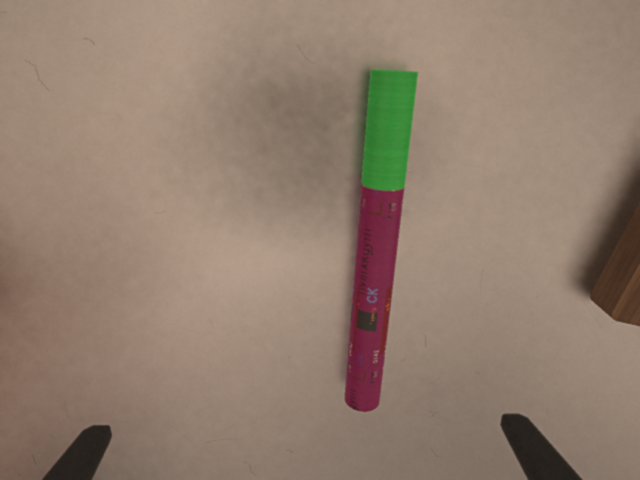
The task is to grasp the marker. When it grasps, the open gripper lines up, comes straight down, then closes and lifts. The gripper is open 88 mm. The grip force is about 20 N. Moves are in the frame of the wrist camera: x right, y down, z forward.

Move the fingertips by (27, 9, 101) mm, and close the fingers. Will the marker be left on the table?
No.

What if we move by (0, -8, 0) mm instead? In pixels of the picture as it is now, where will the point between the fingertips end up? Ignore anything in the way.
(307, 391)

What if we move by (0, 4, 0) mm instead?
(308, 441)

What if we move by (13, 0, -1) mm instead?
(367, 427)

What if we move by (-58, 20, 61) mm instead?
(148, 415)
